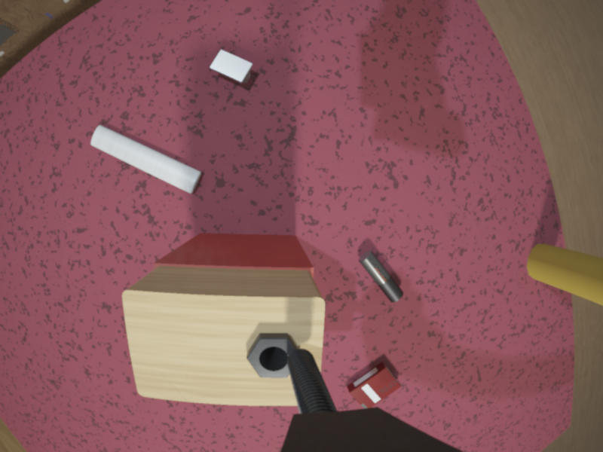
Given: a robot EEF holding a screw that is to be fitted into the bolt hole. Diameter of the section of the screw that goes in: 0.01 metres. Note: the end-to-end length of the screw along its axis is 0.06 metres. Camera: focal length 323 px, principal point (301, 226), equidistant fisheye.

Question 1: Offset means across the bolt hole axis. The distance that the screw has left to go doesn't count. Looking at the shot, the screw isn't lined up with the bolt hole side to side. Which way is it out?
Right
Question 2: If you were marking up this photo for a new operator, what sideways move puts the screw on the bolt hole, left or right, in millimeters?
Left, 10 mm
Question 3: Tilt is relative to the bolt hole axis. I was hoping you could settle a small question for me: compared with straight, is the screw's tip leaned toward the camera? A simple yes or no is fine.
No
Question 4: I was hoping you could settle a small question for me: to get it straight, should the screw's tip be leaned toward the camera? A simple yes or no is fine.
Yes
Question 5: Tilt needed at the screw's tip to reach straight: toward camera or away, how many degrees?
Toward, 4.0°
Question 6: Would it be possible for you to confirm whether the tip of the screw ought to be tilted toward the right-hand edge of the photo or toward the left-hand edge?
It ought to be tilted toward the right-hand edge.
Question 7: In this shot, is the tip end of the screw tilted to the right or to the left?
It's tilted to the left.
